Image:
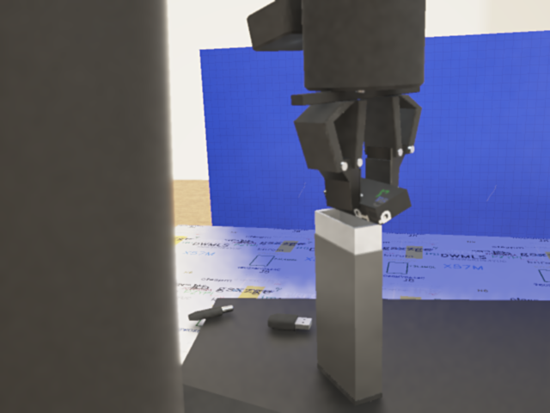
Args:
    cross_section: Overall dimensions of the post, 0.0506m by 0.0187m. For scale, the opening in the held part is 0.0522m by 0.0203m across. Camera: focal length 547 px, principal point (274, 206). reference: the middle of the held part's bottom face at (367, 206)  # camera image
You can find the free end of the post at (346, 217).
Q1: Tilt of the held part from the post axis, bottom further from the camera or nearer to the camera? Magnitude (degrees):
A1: 12° further
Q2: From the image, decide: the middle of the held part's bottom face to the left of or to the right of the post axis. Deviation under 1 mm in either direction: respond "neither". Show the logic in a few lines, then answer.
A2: Bottom at (367, 206), post at (346, 217)
Gap along the axis ≈ 4.6 mm
Pushed straight on, it lands at (367, 213)
Its miss has a component of 21.4 px to the right
Scale that way ≈ 1.58 px/mm
Offset = 21.4 / 1.58 = 13.5 mm
So: right
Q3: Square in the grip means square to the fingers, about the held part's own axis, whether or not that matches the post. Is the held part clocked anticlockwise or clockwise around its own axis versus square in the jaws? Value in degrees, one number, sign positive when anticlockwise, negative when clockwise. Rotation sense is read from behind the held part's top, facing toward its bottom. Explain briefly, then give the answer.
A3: Across its bottom, its midline runs from (352, 215) to (382, 197)
Square in the fingers, that would run from (357, 216) to (377, 197)
So it's rolled about 20° clockwise
So: -20
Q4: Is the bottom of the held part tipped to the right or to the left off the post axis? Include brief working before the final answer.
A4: Bottom at (367, 206)
10 mm back along its center line: (363, 193)
If it were straight, that would be at (367, 191)
The difference has a component of 4.3 px to the left
At about 1.58 px/mm, that's 4.3 / 1.58 = 2.7 mm
Its top leans asin(2.7 / 10) = 16° that way, so its bottom points to the right
So: right
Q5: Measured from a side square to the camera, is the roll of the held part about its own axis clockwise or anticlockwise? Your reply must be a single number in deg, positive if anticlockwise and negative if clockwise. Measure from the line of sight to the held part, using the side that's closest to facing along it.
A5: +31
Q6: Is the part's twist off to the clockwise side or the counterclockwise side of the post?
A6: counterclockwise
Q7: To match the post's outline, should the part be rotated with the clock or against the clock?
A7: with
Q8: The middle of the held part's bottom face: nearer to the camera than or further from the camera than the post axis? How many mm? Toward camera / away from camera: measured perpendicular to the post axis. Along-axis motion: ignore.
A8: Can't tell exactly from this view: somewhere between 6.0 mm further and 17.0 mm further. A closer look or another angle would help.
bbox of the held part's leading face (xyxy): [328, 190, 412, 226]
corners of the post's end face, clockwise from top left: (314, 210), (339, 207), (381, 224), (354, 229)
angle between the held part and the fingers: 19°
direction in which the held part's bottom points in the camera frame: [0.33, 0.87, 0.38]
